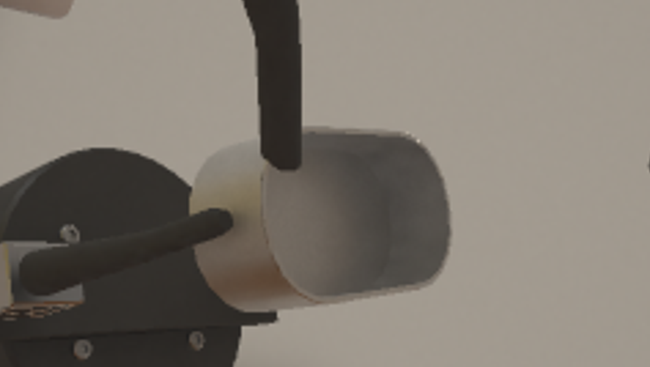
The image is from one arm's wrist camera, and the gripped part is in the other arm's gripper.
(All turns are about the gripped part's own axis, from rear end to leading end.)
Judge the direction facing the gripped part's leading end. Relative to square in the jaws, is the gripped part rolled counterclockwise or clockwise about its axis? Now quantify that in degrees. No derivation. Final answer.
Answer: 4 degrees counterclockwise
